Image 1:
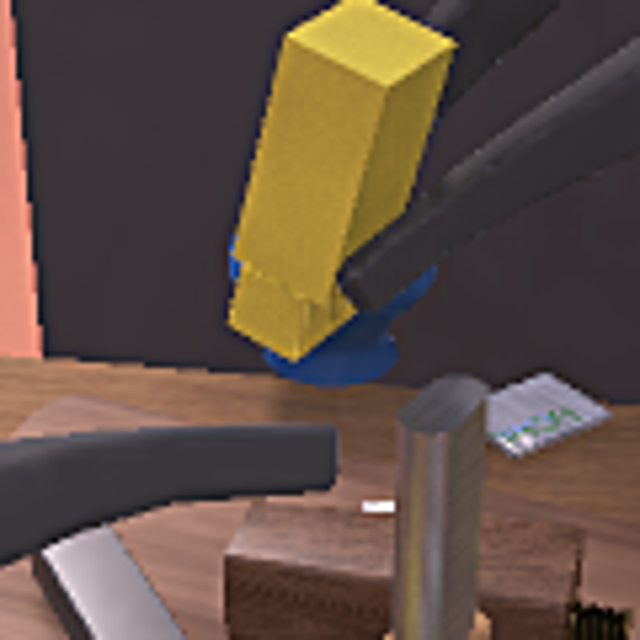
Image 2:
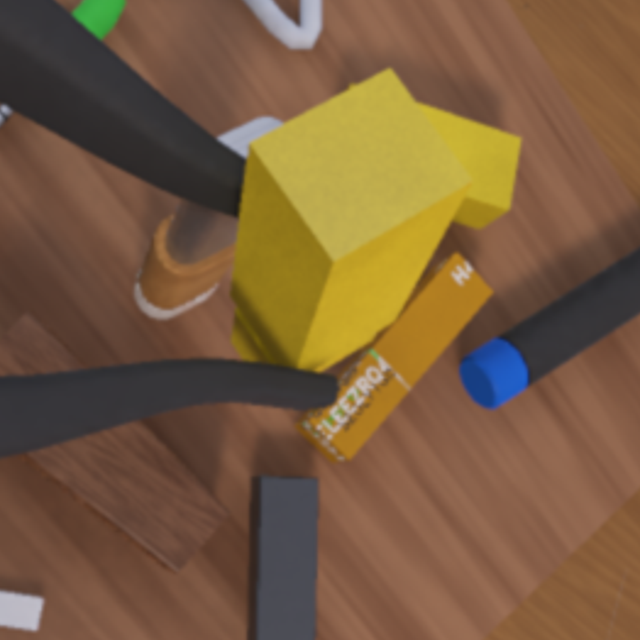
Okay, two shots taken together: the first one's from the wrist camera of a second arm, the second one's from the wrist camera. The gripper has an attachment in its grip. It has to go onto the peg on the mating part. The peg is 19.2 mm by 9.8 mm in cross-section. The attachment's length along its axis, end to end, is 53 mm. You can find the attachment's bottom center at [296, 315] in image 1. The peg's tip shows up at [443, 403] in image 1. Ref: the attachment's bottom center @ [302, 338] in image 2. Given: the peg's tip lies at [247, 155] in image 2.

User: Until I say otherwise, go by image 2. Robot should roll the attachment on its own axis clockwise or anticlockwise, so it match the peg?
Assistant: clockwise

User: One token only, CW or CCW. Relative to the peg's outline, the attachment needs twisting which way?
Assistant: CW

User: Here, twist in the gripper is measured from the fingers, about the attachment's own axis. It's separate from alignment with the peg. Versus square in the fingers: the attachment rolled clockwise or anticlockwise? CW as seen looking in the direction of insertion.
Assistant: anticlockwise

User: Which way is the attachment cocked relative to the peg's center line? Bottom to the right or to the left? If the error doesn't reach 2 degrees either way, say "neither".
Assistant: right

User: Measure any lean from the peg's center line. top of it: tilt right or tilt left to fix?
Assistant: right

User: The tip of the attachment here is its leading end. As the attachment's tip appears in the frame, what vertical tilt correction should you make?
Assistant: Tip tilted up

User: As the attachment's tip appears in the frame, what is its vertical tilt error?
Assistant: Tip tilted down

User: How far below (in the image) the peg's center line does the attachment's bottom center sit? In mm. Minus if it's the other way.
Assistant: +32.7

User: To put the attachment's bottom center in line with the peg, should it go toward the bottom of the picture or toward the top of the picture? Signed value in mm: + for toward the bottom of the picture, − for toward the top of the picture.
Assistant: -32.7

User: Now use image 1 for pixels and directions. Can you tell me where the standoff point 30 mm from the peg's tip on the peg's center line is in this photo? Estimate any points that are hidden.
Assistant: [451, 231]

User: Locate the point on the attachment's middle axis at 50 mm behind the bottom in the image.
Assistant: [367, 54]

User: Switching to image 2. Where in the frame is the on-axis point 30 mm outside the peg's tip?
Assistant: [292, 74]

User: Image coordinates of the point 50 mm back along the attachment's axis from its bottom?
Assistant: [358, 175]

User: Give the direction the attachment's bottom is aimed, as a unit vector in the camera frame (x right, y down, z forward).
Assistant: [-0.14, 0.19, 0.97]

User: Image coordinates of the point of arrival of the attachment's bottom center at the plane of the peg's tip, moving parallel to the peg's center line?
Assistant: [299, 341]

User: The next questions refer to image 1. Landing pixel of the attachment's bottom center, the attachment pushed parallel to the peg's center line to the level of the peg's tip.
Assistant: [296, 327]
